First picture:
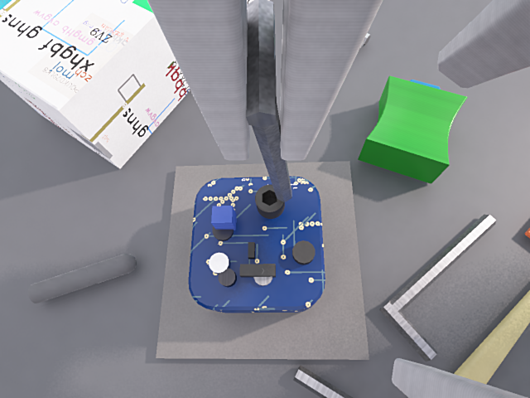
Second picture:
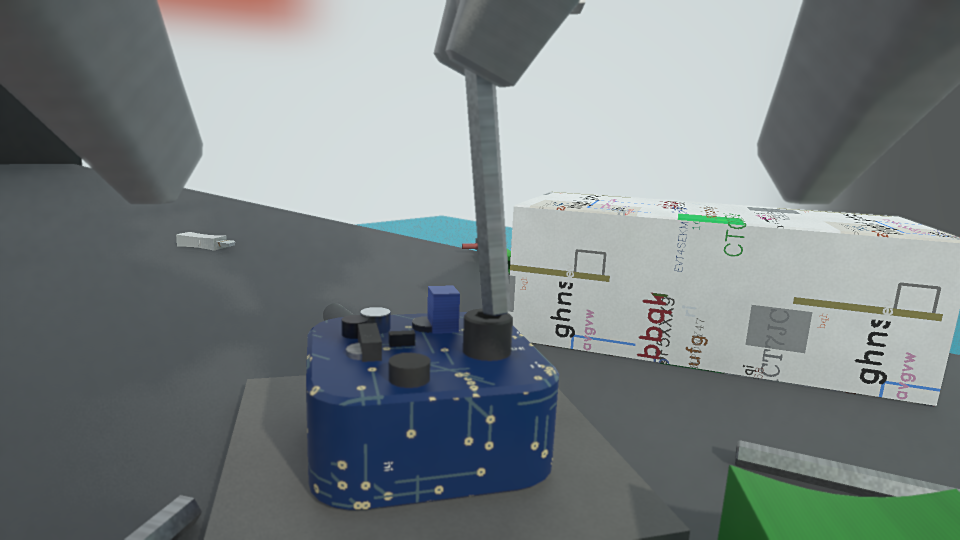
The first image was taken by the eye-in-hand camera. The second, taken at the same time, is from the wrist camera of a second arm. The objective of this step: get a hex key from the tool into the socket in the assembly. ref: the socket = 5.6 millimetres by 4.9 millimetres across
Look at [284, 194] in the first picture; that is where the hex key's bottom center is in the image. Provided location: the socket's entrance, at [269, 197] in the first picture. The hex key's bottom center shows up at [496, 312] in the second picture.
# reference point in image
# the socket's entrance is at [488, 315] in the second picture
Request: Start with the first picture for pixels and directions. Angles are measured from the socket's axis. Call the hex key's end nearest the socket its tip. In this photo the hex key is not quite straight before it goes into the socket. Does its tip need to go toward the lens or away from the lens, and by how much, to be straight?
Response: Toward the lens, 6°
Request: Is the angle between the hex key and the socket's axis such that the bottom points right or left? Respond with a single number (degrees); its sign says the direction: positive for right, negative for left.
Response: +4
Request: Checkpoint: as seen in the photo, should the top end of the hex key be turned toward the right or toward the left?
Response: right
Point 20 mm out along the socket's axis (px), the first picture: [265, 170]
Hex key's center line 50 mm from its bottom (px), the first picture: [264, 116]
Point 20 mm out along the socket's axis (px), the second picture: [493, 211]
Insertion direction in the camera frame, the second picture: [-0.04, 0.97, 0.23]
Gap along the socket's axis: 2 mm
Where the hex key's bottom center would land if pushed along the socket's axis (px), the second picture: [496, 323]
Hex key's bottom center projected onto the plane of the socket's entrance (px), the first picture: [284, 197]
